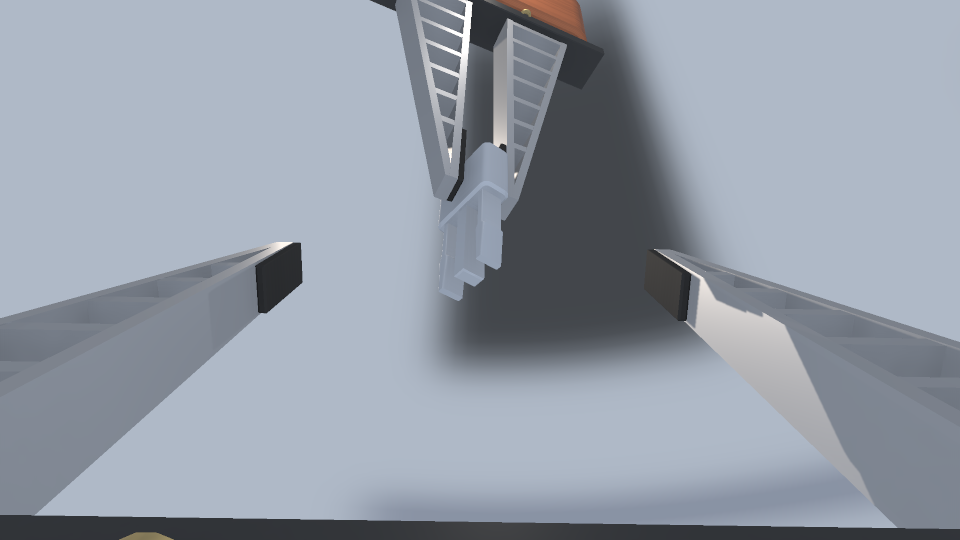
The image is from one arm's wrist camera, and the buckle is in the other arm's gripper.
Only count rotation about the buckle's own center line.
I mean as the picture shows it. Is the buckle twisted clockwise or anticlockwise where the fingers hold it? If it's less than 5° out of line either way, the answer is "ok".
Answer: Clockwise
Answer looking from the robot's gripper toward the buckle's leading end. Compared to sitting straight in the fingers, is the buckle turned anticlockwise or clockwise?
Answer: Anticlockwise
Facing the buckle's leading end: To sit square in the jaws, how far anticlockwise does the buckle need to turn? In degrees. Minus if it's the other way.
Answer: 13.5
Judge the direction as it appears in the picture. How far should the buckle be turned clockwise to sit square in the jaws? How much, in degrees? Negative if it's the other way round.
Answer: -13.5
